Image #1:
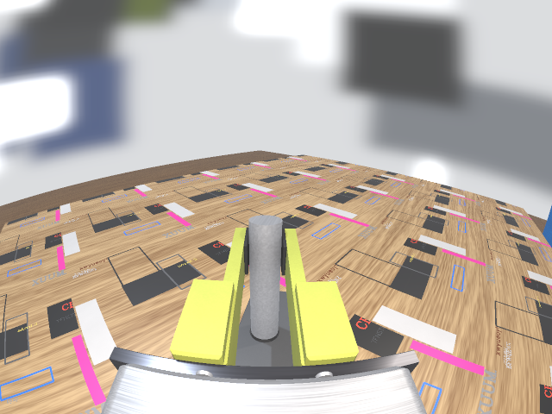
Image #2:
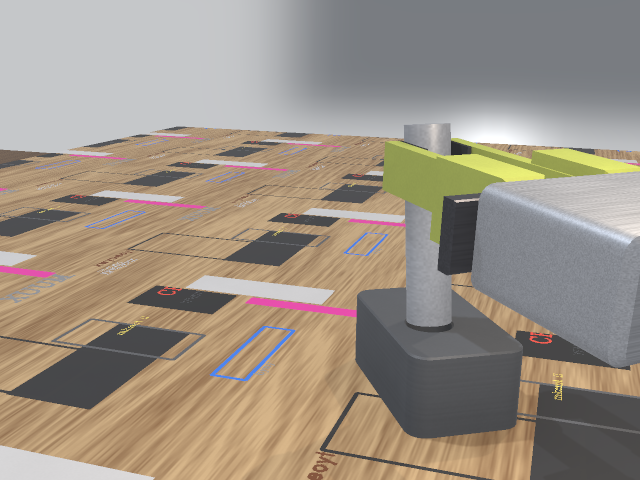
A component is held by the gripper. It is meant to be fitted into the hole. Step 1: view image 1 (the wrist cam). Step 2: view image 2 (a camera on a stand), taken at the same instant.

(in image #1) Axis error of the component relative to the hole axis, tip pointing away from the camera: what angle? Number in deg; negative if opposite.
-6
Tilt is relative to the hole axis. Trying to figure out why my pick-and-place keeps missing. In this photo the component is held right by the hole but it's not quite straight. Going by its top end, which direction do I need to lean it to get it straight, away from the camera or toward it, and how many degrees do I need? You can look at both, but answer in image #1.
Toward the camera, 6°
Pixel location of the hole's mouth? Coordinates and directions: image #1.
(264, 331)
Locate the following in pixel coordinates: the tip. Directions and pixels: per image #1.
(264, 330)
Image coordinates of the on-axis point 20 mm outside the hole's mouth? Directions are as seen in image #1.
(264, 312)
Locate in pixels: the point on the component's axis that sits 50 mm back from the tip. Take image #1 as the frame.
(264, 270)
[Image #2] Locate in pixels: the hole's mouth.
(429, 323)
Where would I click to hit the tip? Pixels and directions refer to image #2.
(429, 320)
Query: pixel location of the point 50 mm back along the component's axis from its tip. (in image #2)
(427, 203)
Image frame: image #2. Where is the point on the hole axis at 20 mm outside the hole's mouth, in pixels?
(431, 278)
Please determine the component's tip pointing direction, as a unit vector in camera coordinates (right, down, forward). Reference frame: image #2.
[0.03, 0.99, 0.16]
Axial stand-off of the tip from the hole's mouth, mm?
1.2 mm
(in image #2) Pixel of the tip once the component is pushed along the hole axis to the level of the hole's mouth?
(429, 323)
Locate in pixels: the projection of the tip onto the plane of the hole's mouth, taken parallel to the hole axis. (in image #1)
(264, 331)
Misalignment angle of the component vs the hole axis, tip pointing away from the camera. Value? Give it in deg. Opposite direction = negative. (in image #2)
-5
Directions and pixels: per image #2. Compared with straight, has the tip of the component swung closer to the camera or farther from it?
closer
